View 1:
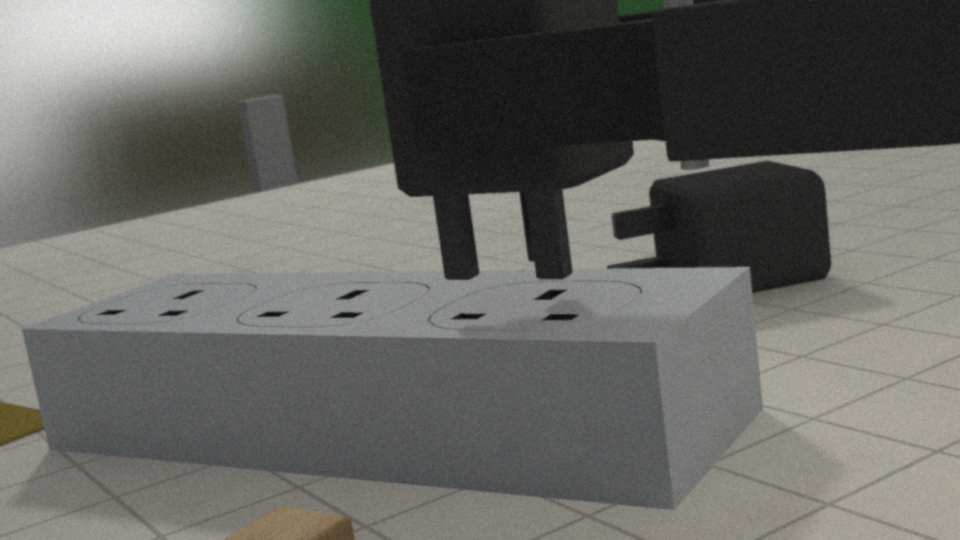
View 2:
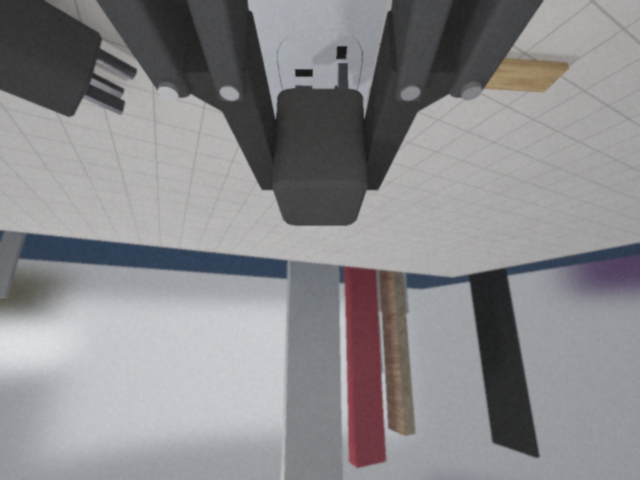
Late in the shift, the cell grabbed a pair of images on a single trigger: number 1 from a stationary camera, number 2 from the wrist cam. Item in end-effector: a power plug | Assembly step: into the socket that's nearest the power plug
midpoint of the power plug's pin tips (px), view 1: (529, 266)
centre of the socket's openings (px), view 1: (534, 304)
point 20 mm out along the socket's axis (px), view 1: (522, 213)
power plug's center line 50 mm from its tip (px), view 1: (497, 29)
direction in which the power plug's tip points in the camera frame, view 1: [0.14, 0.97, 0.21]
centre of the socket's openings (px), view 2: (319, 73)
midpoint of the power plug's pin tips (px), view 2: (320, 87)
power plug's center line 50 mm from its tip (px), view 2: (319, 185)
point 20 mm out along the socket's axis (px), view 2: (319, 108)
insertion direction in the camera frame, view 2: [0.00, -0.96, 0.29]
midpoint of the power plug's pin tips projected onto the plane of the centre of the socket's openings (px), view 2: (320, 73)
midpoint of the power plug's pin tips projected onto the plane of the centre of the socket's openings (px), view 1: (534, 304)

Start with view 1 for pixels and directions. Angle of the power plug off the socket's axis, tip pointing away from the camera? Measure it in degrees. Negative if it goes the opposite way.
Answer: -0.1
